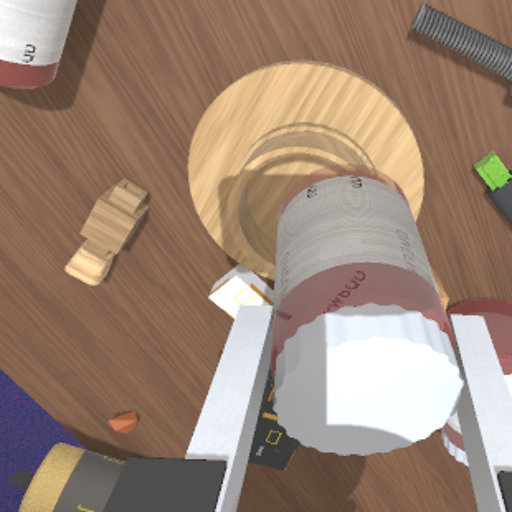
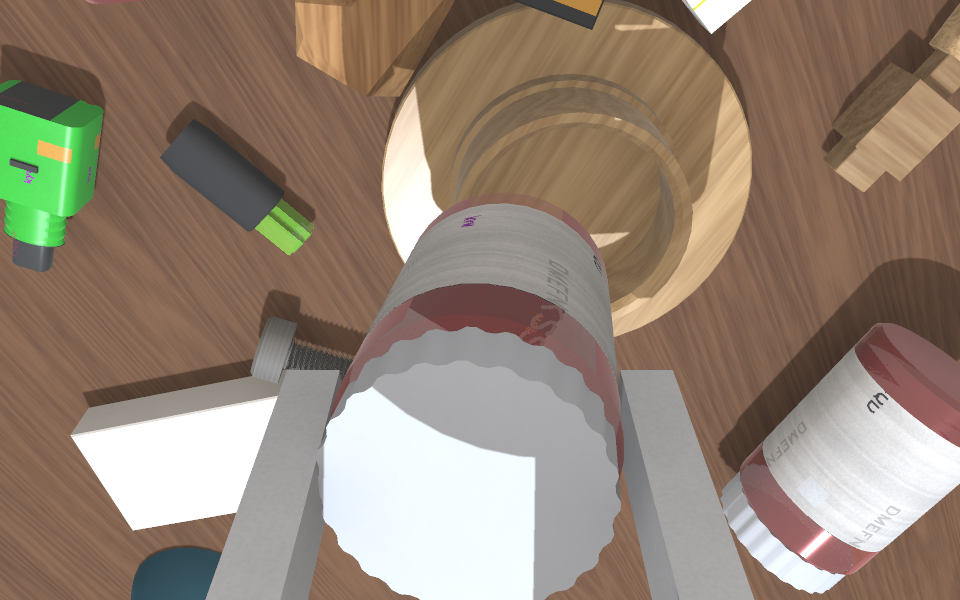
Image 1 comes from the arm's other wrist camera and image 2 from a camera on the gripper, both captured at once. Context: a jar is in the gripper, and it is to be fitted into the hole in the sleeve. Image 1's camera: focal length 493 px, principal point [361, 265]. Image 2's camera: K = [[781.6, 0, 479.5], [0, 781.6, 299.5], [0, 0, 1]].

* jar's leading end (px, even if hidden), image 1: [344, 221]
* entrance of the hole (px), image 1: [302, 220]
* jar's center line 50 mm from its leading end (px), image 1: [356, 303]
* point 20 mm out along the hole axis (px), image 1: [297, 241]
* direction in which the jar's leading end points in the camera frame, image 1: [-0.10, -0.62, 0.78]
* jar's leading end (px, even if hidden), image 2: [506, 287]
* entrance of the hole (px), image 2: [572, 229]
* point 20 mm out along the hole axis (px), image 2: [580, 262]
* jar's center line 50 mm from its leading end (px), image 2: [488, 377]
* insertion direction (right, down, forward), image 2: [0.00, -0.52, 0.86]
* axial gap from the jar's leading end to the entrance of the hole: 18 mm
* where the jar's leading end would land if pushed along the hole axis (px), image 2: [504, 257]
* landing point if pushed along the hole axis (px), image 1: [345, 204]
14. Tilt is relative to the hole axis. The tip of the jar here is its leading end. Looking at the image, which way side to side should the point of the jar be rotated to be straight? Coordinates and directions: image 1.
Right
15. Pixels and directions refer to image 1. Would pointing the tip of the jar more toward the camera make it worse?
Yes
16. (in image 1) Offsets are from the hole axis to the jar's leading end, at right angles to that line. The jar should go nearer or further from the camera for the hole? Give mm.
Further, 11 mm.
